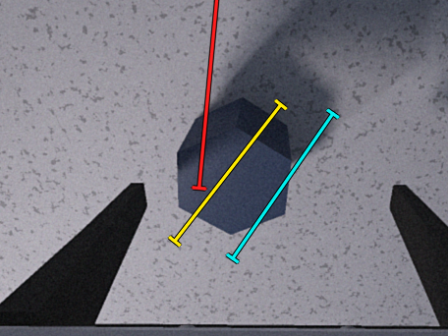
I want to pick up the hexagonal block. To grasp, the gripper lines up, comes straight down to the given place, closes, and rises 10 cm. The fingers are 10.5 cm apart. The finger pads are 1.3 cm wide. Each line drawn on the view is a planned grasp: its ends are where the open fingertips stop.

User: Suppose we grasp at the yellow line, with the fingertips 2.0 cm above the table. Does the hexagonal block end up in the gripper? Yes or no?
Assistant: Yes
